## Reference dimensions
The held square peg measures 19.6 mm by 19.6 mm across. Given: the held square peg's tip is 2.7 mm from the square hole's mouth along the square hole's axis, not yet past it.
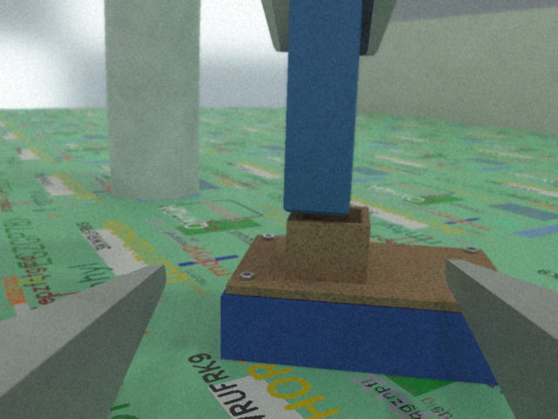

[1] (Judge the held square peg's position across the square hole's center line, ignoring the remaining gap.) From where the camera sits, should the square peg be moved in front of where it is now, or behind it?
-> behind
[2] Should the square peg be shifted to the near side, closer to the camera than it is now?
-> No
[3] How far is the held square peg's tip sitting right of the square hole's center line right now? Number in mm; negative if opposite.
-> -3.8
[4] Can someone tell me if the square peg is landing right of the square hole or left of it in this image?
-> It's landing left of it.
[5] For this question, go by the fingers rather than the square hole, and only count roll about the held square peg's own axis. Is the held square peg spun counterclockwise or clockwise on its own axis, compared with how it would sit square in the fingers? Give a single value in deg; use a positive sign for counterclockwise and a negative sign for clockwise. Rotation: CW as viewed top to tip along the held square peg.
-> -28
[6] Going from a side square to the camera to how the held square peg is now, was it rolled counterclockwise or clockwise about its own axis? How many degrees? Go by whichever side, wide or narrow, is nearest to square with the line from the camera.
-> clockwise, 5°
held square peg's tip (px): [318, 207]
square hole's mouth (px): [330, 213]
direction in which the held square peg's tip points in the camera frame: [-0.03, 0.97, 0.25]
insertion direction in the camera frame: [-0.03, 0.97, 0.24]
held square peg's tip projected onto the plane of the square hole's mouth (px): [317, 215]
